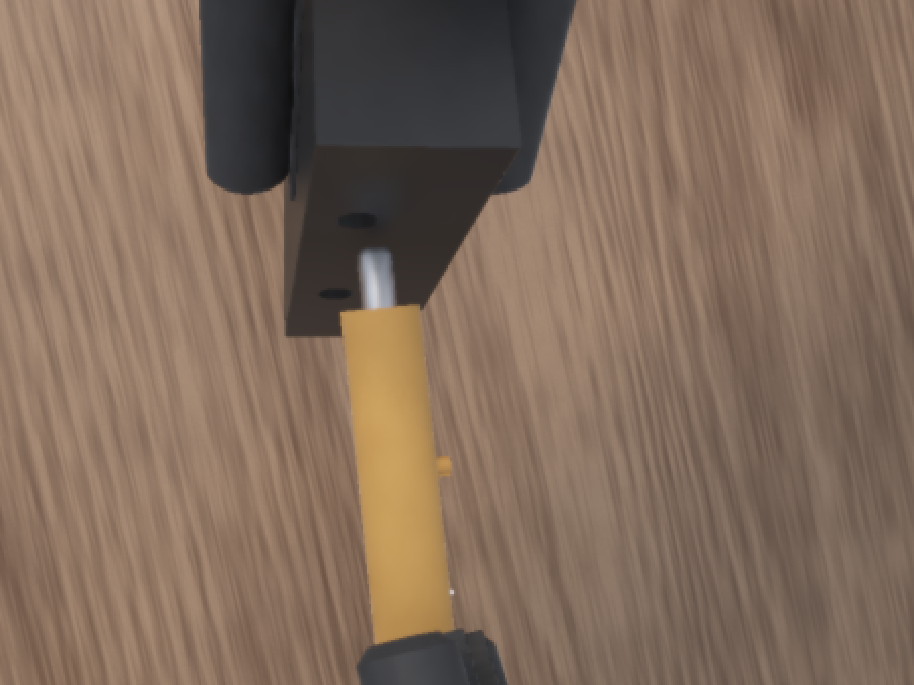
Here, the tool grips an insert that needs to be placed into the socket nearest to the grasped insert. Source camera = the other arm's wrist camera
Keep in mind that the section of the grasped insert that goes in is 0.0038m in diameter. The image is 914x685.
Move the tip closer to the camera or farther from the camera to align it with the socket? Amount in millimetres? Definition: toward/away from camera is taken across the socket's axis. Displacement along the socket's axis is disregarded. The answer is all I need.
5 mm closer

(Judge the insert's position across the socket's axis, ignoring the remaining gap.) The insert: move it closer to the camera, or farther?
Closer

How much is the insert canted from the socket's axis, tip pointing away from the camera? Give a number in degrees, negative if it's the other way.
-17

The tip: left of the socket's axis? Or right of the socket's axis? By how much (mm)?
2 mm right

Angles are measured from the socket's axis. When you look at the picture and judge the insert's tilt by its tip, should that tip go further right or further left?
The tip should go further right.

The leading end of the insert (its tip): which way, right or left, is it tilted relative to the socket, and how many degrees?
Left, 4°

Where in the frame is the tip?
(373, 248)

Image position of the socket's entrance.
(357, 220)

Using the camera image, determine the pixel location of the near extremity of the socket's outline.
(357, 212)

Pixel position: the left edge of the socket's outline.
(337, 221)

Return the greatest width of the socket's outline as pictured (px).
41

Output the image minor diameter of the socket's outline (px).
16

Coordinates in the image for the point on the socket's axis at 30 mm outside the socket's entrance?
(368, 514)

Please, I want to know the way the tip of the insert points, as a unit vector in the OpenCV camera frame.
[-0.09, -0.99, 0.07]

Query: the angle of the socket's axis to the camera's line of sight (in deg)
67

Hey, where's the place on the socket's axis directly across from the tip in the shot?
(358, 233)

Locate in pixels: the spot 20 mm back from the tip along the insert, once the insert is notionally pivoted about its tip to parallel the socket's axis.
(381, 431)

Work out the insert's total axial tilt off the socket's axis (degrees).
18
